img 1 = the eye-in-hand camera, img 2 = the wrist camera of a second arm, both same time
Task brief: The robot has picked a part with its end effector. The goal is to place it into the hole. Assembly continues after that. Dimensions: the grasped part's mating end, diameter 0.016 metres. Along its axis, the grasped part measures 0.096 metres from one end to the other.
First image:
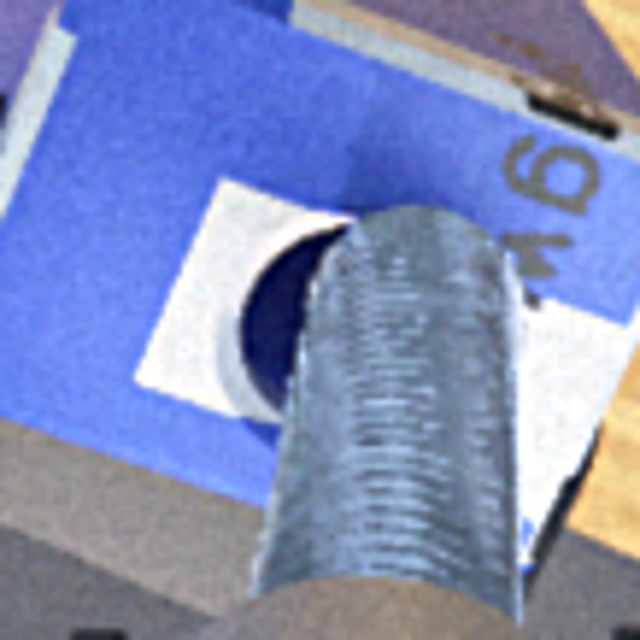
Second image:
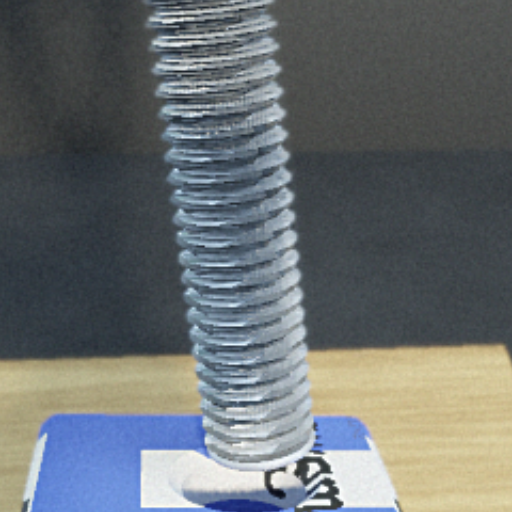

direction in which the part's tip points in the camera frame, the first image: [-0.02, -0.27, 0.96]
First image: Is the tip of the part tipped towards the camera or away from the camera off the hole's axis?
away
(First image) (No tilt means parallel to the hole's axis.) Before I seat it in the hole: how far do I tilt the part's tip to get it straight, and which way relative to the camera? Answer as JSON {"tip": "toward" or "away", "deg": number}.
{"tip": "toward", "deg": 5}
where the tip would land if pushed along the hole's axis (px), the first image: (413, 291)
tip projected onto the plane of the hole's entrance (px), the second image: (260, 460)
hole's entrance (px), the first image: (354, 339)
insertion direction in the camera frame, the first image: [-0.18, -0.31, 0.94]
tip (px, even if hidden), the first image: (417, 300)
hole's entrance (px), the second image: (244, 476)
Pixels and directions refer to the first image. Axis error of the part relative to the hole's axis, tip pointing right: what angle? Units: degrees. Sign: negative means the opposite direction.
8
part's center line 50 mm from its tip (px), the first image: (390, 561)
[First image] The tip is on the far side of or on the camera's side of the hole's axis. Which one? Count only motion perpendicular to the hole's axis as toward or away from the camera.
camera's side
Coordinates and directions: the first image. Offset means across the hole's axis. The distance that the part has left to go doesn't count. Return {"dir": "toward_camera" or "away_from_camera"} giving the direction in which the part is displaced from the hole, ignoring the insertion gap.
{"dir": "toward_camera"}
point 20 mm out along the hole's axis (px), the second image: (251, 341)
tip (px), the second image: (261, 446)
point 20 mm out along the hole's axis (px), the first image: (384, 440)
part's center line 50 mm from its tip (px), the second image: (219, 90)
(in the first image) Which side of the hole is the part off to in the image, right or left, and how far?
Right, 5 mm
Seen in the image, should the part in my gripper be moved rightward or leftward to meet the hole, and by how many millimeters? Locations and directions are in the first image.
Leftward, 5 mm
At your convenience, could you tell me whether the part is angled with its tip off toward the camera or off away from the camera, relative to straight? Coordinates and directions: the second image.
Away
